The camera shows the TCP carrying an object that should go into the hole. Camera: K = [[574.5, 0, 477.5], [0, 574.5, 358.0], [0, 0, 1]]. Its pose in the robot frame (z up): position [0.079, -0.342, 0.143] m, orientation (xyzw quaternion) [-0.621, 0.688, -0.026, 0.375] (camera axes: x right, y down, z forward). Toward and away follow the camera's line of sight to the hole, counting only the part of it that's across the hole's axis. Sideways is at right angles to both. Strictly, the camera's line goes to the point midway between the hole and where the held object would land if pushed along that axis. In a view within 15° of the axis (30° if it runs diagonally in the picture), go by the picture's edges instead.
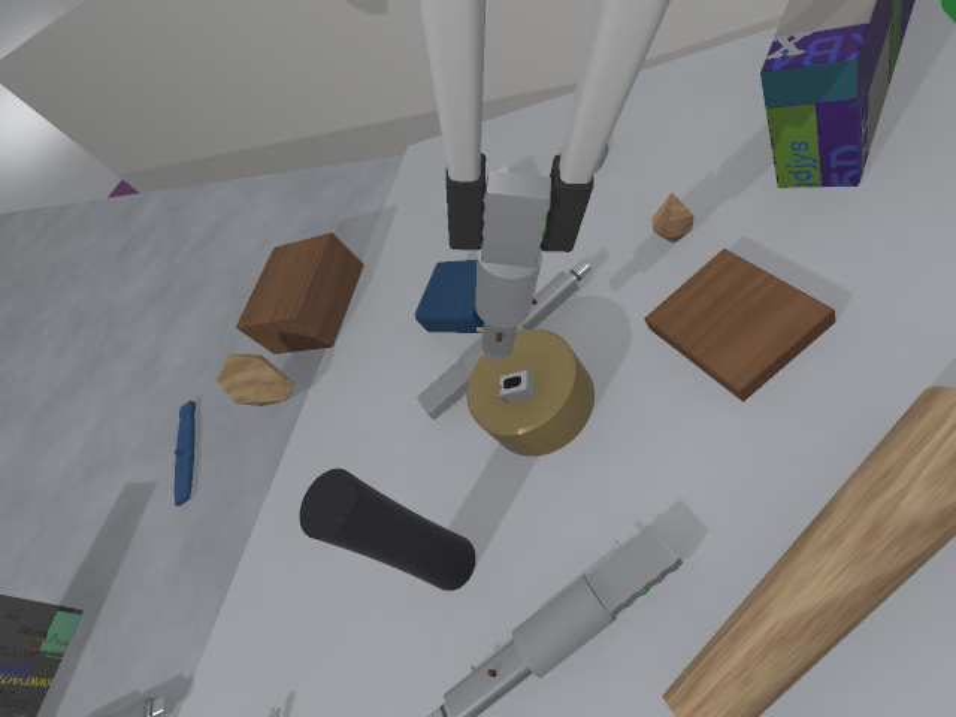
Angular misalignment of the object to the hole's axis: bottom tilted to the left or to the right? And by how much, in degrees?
Left, 15.8°
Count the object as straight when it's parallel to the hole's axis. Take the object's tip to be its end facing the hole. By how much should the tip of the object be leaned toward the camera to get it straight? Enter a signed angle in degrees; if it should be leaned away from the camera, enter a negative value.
29.3°
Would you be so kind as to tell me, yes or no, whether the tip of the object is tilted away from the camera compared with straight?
Yes
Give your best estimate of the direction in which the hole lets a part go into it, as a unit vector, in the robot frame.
[0.00, 0.00, -1.00]
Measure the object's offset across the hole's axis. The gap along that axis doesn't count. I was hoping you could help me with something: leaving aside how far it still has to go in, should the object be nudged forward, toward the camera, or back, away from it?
forward
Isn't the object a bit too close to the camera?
No
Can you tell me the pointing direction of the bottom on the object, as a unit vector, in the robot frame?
[0.22, 0.50, -0.84]
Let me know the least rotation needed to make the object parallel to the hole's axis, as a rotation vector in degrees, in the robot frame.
[-30, 13, 0]
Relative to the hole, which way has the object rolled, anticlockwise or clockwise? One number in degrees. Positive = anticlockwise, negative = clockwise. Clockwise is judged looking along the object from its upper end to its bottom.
-6.7
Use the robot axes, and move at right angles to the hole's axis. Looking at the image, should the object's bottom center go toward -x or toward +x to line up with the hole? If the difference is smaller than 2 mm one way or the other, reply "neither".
-x
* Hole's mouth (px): [512, 382]
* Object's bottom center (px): [496, 355]
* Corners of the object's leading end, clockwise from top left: [487, 349], [505, 351], [504, 361], [486, 359]
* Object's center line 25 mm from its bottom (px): [500, 327]
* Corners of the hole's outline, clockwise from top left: [504, 379], [520, 375], [520, 385], [503, 388]
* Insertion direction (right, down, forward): [0.48, 0.50, 0.72]
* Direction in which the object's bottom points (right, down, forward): [-0.02, 0.35, 0.94]
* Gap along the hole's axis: 13 mm
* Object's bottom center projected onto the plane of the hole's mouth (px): [511, 372]
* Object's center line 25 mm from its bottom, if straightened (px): [460, 316]
